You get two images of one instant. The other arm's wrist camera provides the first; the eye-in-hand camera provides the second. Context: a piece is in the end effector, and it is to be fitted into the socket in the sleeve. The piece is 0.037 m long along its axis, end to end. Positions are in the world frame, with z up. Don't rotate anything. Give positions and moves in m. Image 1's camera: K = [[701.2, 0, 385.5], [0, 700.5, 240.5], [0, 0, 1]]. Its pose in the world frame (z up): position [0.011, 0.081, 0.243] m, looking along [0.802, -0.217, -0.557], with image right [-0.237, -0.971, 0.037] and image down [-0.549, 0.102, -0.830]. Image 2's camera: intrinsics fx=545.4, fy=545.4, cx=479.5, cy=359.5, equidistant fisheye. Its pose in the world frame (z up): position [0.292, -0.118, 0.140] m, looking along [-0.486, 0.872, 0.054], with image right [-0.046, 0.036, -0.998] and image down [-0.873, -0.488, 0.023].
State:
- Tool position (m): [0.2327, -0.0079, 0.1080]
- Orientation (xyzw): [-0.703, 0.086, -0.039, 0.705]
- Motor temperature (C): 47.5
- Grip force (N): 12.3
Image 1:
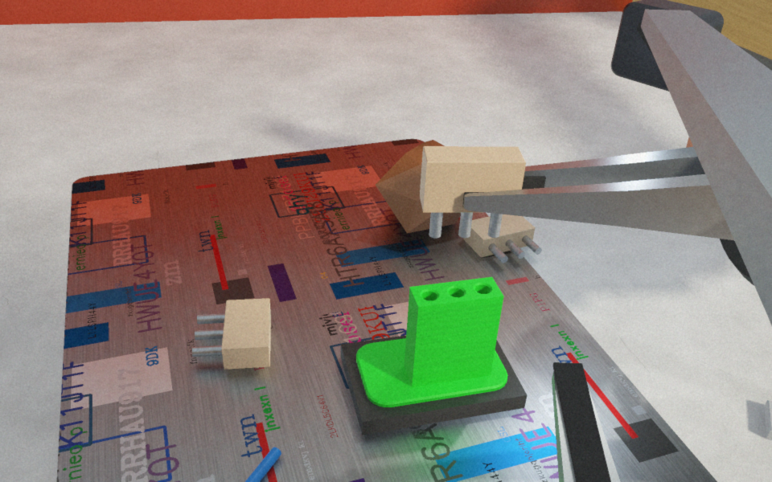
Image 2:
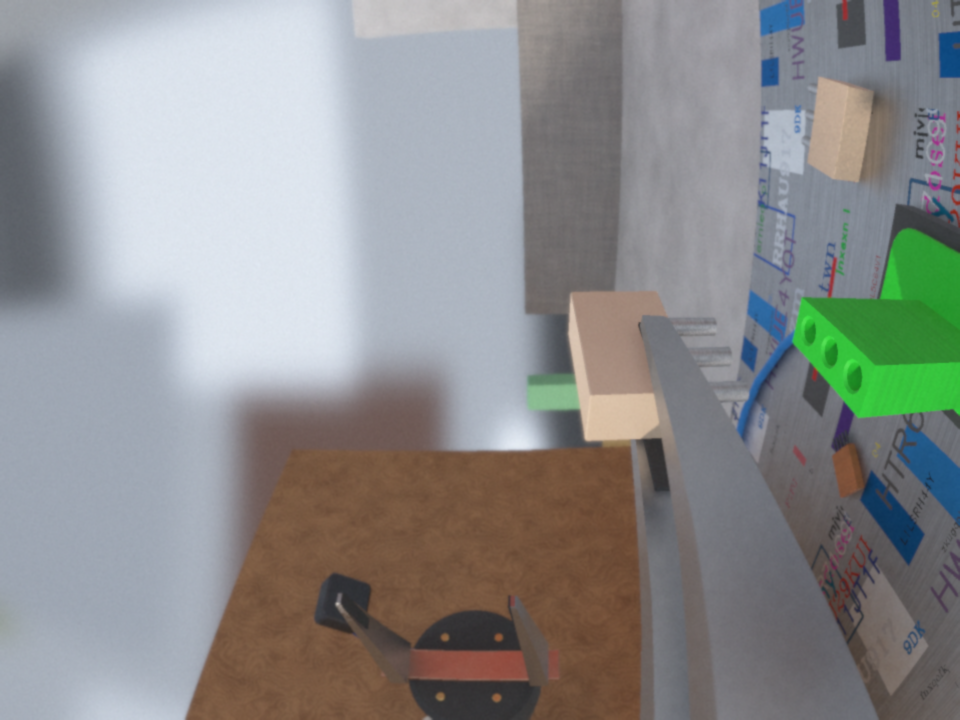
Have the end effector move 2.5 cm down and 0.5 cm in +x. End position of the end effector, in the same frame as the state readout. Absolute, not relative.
[0.2377, -0.0079, 0.0830]
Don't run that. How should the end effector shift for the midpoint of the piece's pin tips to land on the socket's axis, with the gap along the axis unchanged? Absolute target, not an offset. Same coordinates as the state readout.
[0.2331, -0.0076, 0.1080]
